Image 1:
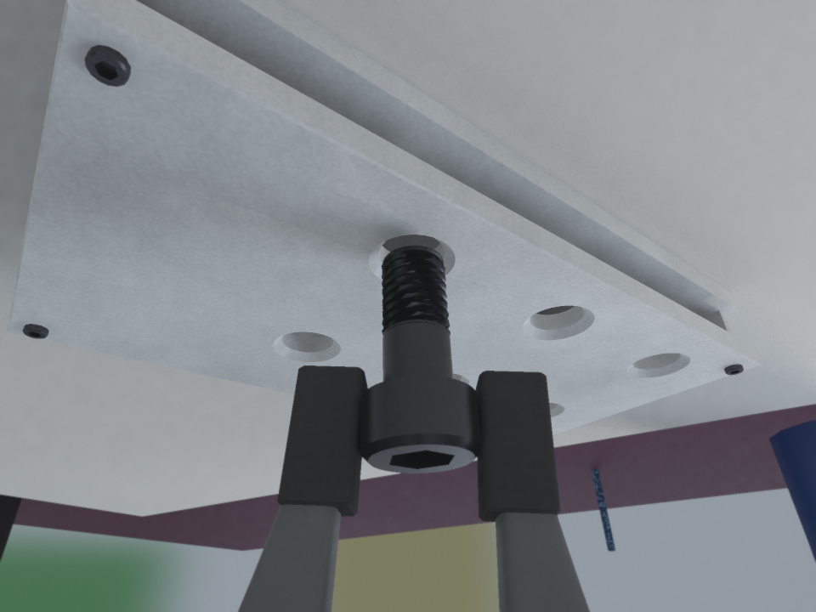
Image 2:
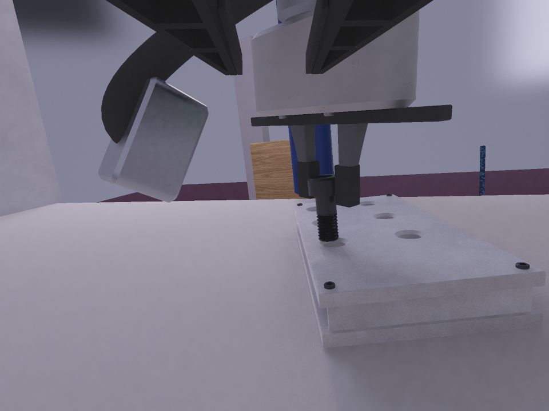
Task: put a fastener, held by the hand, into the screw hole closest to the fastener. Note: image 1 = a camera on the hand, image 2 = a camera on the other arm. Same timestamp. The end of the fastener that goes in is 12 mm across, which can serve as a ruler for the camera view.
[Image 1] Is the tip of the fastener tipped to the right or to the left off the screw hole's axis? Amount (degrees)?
0.0°

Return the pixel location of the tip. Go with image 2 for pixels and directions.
(328, 238)

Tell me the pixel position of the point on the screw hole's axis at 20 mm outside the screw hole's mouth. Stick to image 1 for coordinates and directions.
(415, 353)

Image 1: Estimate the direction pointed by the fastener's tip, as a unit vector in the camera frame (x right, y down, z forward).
[-0.03, -0.86, 0.51]

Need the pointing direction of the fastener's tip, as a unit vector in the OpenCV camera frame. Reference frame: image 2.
[0.11, 0.97, 0.21]

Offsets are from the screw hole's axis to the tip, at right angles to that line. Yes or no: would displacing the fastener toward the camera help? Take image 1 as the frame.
No

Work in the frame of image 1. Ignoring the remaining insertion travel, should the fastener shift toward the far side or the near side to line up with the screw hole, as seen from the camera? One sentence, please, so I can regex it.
It should shift toward the far side.

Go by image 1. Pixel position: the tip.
(413, 263)

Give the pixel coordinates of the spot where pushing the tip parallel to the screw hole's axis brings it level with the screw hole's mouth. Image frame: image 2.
(329, 244)

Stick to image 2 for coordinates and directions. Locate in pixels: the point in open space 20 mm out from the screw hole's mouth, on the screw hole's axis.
(331, 209)

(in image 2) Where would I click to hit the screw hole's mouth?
(334, 242)

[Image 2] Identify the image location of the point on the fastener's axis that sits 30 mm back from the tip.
(324, 188)

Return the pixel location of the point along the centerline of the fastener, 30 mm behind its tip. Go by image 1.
(419, 416)

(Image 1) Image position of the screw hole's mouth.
(412, 262)

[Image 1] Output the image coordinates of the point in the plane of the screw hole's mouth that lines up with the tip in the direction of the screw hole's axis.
(412, 249)

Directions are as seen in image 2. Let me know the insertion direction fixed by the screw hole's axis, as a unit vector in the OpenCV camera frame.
[0.11, 0.97, 0.21]

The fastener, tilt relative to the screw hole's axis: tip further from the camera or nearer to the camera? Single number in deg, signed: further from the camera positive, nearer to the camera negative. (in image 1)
0.0

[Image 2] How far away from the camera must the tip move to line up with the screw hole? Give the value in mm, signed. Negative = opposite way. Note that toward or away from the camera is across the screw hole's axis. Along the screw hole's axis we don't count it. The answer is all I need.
+2.9
